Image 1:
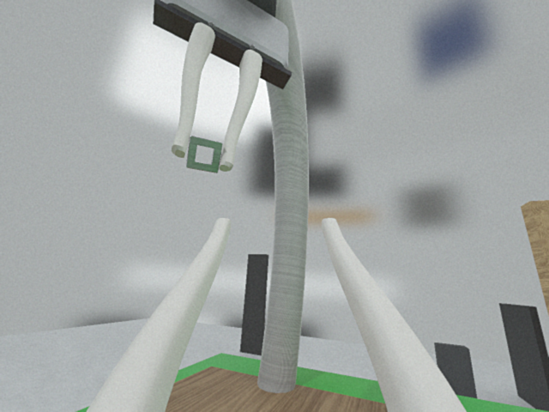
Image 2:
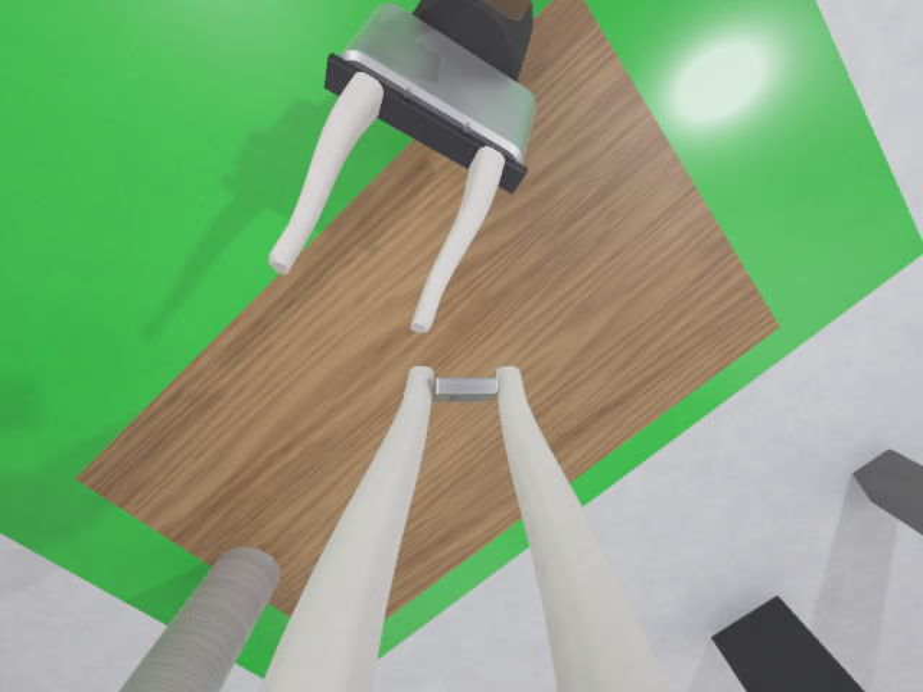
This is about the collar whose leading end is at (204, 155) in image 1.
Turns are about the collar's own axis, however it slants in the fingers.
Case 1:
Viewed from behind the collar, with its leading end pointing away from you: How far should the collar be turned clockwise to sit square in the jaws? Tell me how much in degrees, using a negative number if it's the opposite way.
-7
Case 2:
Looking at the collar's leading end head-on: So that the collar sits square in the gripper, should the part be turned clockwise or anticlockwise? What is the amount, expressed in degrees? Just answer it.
7° clockwise
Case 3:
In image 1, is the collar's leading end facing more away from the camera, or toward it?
Toward
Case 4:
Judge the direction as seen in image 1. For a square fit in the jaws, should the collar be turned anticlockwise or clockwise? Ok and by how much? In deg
7° clockwise
